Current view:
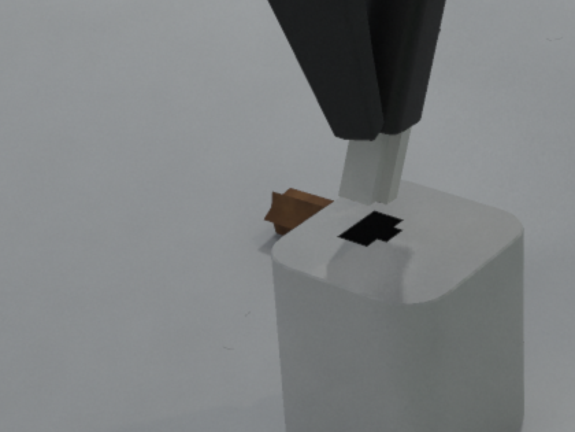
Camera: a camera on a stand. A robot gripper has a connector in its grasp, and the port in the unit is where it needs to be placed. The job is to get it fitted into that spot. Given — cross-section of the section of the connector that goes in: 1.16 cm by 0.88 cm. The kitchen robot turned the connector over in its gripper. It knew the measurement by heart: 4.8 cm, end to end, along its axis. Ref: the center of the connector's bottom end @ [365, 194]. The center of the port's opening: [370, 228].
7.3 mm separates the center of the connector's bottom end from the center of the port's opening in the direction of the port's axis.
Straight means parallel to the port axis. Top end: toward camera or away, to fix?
toward
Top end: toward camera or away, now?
away
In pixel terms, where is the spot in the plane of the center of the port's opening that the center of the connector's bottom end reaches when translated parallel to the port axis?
[367, 227]
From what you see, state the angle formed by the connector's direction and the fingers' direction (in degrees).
29 degrees
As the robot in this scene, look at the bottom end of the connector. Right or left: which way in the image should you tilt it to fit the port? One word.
right
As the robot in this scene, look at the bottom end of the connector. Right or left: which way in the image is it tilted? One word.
left
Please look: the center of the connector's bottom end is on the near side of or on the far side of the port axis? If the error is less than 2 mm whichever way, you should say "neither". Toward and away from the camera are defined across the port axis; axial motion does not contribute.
neither
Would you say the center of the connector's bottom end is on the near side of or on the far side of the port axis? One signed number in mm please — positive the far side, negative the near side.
+0.4
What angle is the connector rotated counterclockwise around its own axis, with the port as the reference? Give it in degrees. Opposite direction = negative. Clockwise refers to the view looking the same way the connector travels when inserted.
+13
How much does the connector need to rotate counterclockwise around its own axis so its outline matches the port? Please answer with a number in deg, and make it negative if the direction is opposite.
-13
